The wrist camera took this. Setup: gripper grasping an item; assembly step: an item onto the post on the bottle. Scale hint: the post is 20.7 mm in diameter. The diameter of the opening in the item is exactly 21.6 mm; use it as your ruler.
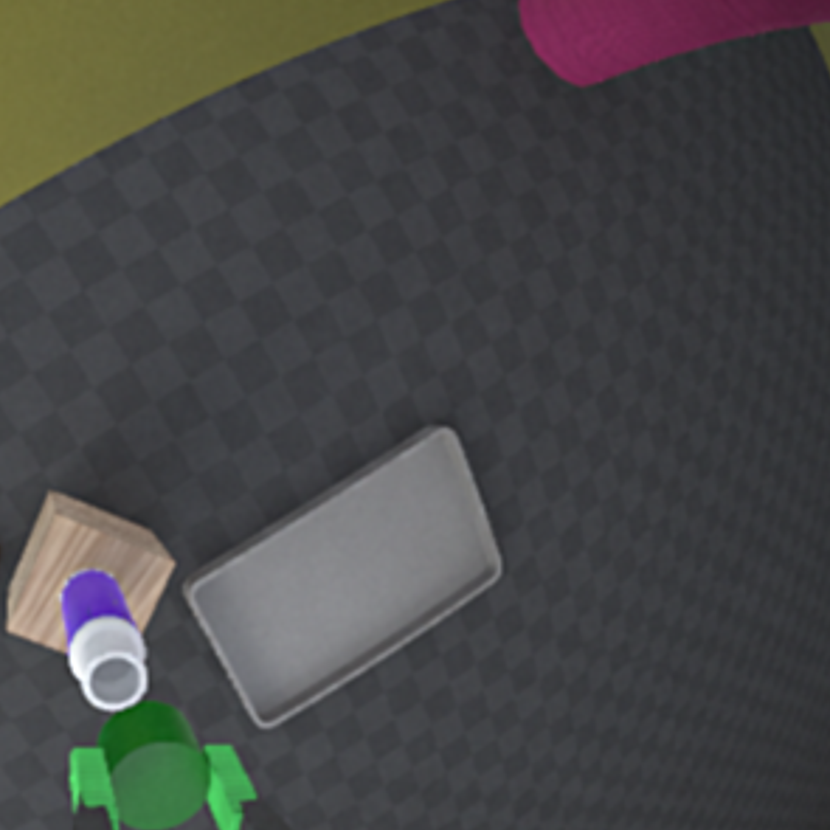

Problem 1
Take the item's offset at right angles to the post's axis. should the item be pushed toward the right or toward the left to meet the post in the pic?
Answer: toward the left

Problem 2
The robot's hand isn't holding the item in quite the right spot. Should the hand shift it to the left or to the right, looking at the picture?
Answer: It should shift it to the left.

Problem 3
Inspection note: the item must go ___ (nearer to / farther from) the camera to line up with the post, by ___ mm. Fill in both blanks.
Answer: Farther from, 3.6 mm

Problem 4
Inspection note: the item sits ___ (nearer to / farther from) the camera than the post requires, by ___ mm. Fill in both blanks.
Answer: Nearer to, 3.6 mm
